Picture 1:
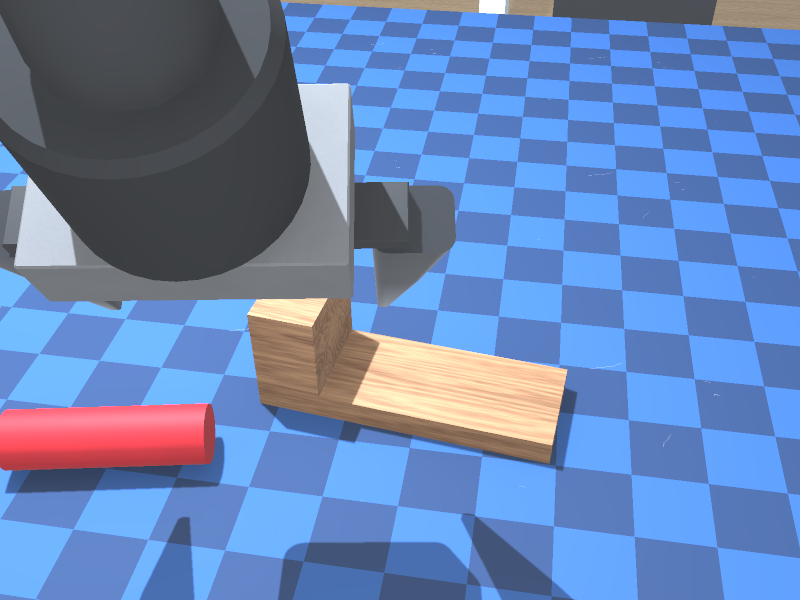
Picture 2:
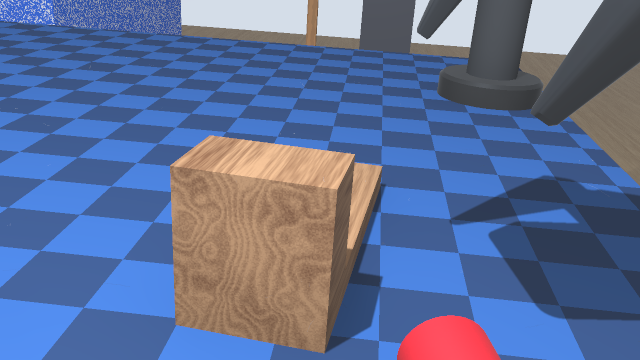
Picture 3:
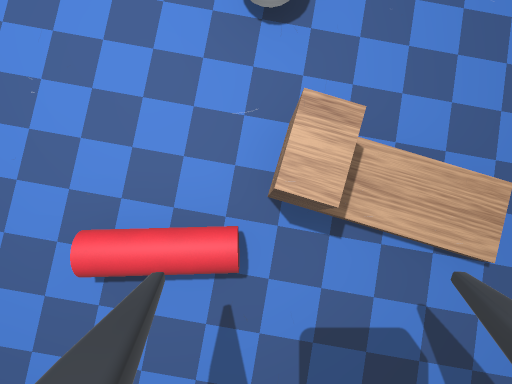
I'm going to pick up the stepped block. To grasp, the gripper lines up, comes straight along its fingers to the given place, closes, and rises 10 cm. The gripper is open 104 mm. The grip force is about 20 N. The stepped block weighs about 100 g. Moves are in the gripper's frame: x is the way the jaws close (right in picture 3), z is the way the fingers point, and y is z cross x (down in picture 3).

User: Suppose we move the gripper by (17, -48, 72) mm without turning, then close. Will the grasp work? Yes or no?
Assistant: Yes
